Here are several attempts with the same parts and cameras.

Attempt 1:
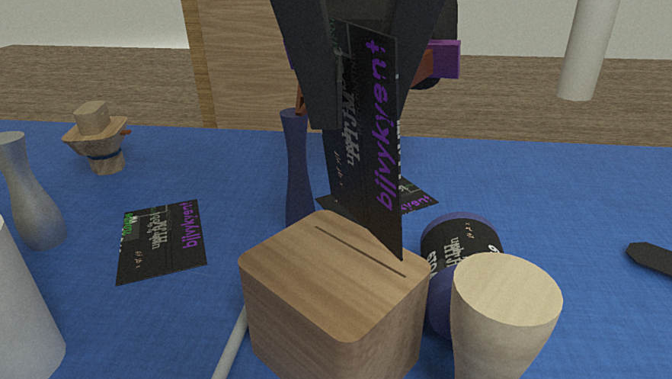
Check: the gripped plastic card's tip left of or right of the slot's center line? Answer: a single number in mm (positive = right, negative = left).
2.7

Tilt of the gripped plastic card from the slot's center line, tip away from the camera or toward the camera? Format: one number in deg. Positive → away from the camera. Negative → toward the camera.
6.9

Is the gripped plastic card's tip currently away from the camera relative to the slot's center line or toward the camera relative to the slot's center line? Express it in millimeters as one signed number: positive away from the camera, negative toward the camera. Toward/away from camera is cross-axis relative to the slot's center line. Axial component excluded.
-2.3

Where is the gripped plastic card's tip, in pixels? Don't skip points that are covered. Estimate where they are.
(363, 224)

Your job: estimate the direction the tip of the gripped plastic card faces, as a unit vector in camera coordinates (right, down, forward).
[0.10, 0.80, 0.59]

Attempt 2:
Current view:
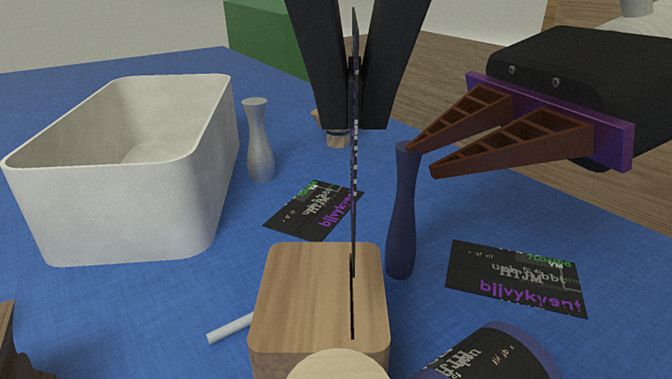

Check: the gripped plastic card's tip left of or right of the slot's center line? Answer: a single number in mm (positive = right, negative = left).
0.0

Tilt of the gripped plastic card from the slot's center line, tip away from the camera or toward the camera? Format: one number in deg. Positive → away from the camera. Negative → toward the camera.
0.0

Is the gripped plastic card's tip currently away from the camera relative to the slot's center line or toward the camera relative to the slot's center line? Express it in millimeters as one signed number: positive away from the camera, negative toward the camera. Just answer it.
0.0

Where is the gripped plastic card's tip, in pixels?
(352, 233)

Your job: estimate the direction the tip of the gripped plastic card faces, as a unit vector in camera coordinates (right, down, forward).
[0.00, 0.87, 0.49]

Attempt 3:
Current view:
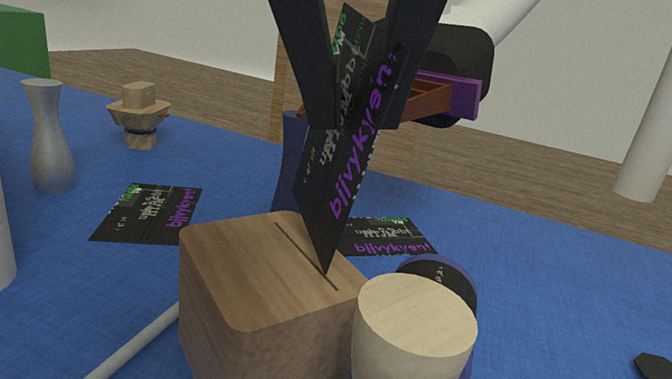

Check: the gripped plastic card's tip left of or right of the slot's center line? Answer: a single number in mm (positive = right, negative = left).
0.2

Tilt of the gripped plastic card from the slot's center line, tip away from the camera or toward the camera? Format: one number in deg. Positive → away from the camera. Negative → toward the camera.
8.0

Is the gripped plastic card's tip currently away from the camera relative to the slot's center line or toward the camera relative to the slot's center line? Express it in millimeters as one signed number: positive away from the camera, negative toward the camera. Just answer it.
2.6

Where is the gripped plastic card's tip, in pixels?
(306, 227)

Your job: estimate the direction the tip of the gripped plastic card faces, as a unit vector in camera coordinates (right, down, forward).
[-0.29, 0.82, 0.50]

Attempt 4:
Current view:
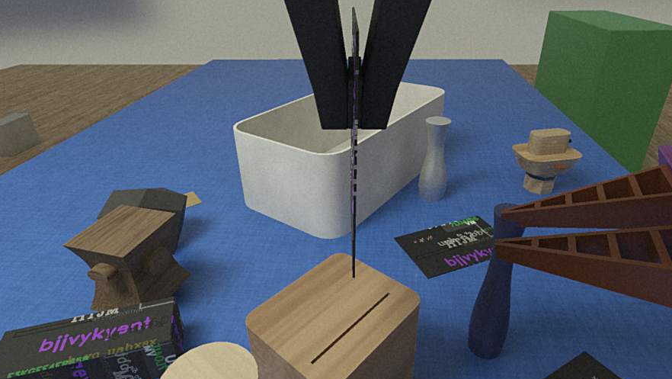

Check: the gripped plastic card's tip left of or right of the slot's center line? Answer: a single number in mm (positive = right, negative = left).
-0.2

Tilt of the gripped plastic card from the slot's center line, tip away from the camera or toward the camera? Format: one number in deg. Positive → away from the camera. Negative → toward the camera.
1.2

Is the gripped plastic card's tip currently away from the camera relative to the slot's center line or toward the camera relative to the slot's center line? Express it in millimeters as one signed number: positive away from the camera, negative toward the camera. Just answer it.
7.4

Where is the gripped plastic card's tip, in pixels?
(352, 233)

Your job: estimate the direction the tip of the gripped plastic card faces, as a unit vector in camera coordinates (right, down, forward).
[0.00, 0.87, 0.49]

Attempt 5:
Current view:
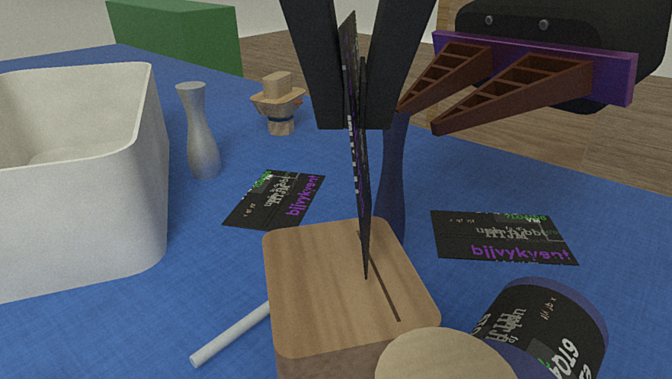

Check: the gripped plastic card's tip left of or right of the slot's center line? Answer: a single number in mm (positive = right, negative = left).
-3.2

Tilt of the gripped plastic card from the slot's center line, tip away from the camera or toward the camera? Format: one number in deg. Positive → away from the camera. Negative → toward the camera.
-2.3

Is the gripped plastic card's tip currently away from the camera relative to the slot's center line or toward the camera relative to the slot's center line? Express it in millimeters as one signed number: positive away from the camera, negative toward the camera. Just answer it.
11.9

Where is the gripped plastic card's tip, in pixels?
(369, 236)

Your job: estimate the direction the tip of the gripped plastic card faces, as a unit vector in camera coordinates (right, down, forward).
[0.11, 0.89, 0.45]

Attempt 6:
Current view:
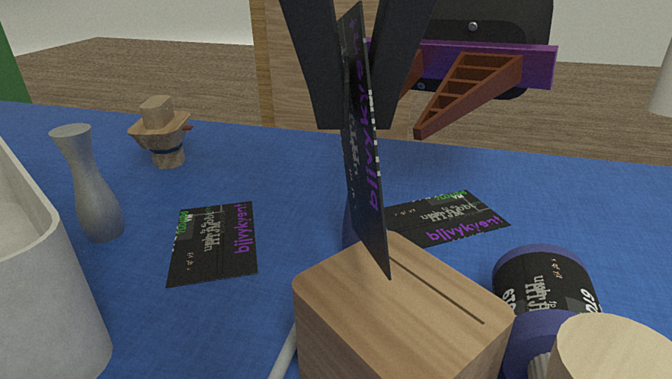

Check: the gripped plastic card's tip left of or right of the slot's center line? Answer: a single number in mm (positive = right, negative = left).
-23.1

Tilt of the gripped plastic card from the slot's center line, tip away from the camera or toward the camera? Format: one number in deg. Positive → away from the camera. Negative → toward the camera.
-14.3

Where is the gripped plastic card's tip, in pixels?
(368, 250)

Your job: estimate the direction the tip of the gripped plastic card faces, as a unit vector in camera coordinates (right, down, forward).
[0.12, 0.96, 0.24]

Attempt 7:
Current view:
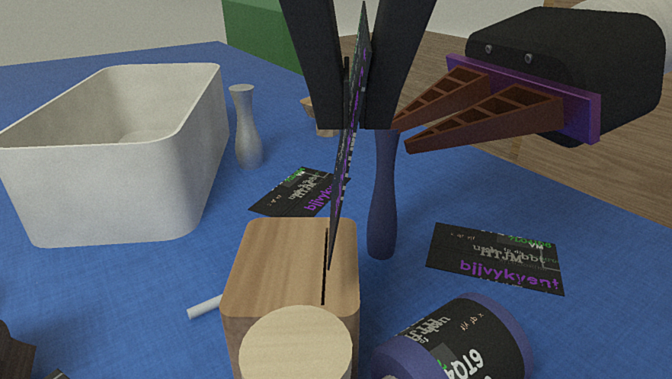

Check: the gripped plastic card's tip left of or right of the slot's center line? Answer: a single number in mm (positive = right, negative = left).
2.9

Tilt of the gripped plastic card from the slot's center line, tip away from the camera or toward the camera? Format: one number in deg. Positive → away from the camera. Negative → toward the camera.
7.8

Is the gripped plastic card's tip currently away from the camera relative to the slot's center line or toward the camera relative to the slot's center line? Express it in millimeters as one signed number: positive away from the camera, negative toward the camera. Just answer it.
-2.7

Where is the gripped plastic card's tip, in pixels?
(330, 223)

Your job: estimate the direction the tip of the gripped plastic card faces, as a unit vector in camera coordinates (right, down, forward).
[-0.15, 0.79, 0.60]

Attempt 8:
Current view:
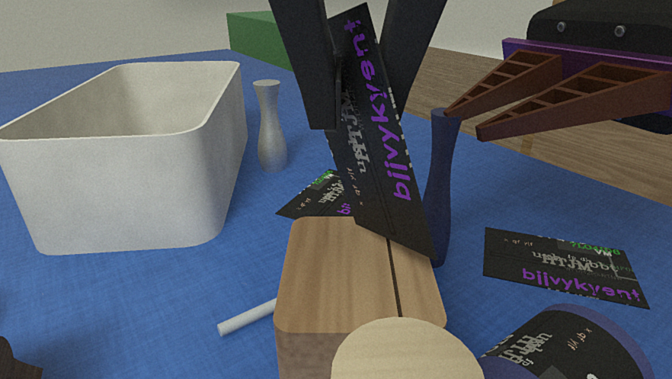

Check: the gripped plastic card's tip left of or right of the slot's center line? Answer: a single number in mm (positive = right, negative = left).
-1.1

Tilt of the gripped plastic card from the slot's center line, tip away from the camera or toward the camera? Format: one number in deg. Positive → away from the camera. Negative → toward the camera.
-4.8

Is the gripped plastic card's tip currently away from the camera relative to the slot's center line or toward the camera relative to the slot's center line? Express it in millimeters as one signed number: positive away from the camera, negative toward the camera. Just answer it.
7.4

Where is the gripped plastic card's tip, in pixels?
(391, 239)

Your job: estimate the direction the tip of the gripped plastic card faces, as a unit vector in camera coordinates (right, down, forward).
[0.31, 0.89, 0.33]
